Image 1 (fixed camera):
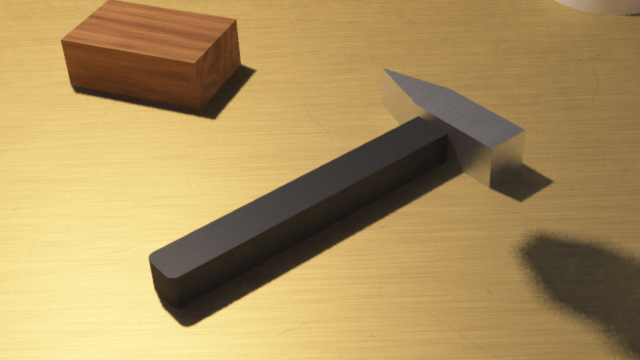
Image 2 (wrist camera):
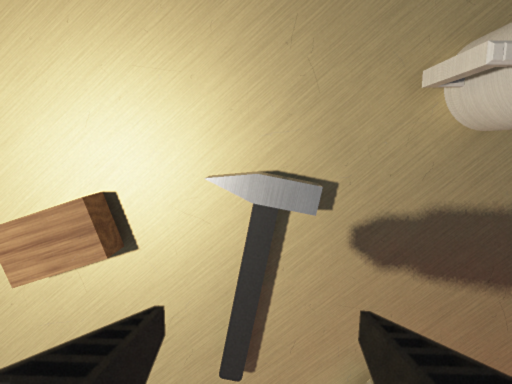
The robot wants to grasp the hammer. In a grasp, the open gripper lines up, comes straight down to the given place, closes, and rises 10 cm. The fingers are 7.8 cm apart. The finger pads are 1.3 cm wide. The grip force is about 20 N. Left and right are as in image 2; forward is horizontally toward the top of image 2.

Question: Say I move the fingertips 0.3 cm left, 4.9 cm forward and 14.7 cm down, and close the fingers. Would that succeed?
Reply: No.

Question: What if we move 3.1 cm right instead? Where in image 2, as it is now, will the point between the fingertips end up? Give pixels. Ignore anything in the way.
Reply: [339, 324]

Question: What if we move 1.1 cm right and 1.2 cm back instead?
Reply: [287, 350]

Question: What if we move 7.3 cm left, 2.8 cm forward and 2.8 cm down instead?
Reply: [112, 234]

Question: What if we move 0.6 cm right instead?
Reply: [276, 323]

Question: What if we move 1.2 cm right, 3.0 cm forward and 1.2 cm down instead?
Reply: [290, 242]

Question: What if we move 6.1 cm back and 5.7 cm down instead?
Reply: [261, 360]

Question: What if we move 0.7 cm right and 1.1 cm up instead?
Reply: [280, 341]
